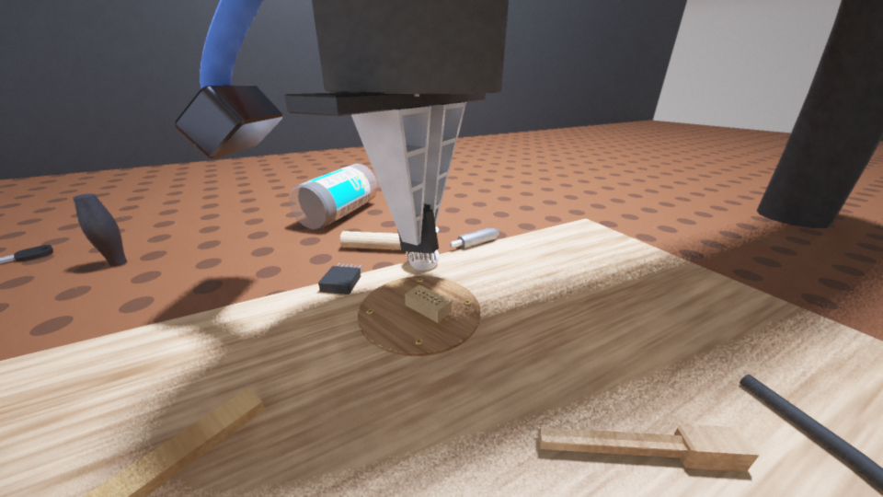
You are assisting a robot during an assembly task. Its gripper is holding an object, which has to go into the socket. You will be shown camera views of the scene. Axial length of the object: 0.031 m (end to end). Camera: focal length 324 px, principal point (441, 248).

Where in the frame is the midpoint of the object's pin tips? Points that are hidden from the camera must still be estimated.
(421, 260)
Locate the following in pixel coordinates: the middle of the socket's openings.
(428, 297)
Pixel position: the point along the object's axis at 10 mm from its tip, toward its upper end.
(419, 245)
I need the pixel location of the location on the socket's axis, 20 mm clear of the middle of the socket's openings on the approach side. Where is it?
(427, 270)
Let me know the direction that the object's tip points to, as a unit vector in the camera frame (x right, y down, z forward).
[0.13, 0.93, 0.35]
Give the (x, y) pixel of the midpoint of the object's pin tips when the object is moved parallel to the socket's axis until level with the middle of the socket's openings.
(422, 294)
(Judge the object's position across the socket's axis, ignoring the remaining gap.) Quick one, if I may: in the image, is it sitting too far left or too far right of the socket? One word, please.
left
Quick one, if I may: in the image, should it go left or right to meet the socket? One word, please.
right
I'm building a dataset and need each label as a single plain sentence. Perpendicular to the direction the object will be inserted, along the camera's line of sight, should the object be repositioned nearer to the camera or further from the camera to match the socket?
It should be repositioned nearer to the camera.
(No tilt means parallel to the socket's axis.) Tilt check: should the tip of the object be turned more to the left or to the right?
left
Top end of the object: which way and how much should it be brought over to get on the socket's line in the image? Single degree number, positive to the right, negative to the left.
8°
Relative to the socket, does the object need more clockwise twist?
Yes.
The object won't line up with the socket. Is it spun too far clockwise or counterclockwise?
It's spun 11° too far counterclockwise.
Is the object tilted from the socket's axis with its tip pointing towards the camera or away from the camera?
towards
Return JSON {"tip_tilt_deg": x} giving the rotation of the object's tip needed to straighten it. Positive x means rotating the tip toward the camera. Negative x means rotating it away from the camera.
{"tip_tilt_deg": -7}
